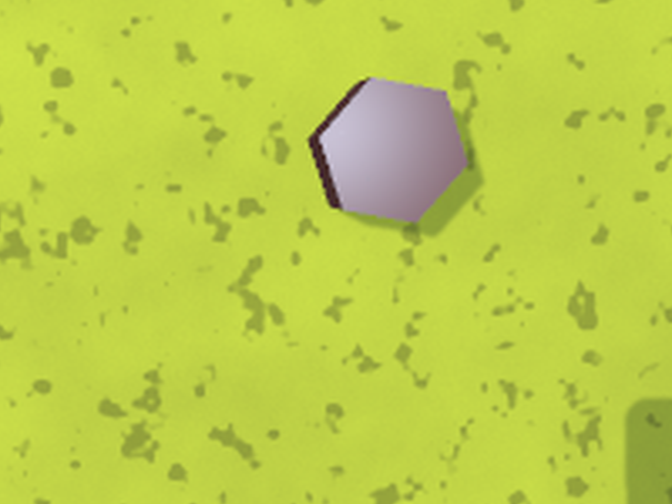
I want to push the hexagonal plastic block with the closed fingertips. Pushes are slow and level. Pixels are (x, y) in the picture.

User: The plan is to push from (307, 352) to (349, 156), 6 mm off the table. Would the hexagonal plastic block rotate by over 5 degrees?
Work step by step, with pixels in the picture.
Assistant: In the picture, it goes mostly up.
The center of mass is at (385, 151).
The push's line passes left of the center of mass.
Pushing up, left of the center of mass, turns it clockwise.
Answer: Yes.
